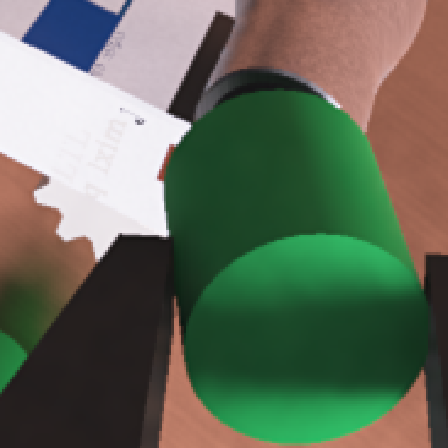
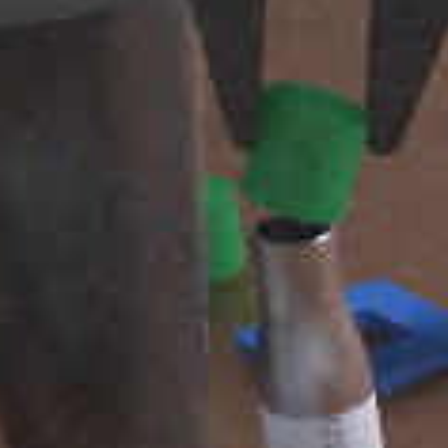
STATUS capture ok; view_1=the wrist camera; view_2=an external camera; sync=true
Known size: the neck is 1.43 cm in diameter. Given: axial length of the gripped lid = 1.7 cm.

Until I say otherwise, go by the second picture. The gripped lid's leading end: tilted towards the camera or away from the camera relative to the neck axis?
towards
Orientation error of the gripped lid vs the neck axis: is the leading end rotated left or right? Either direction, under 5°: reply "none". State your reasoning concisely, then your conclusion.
Leading end at (292, 200)
10 mm back along its center line: (306, 145)
If it were straight, that would be at (283, 144)
The difference has a component of 23.0 px right
At about 6.2 px/mm, that's 23.0 / 6.2 = 3.7 mm
Its rear end leans asin(3.7 / 10) = 22° that way, so its leading end points left
Answer: left
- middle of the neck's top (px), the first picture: (273, 143)
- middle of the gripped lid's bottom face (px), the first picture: (269, 182)
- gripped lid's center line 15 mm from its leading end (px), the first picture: (302, 317)
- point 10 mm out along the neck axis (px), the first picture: (245, 219)
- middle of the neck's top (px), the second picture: (291, 227)
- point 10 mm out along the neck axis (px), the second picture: (282, 172)
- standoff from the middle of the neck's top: 4.9 mm
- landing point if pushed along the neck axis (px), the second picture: (296, 227)
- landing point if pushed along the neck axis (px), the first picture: (282, 146)
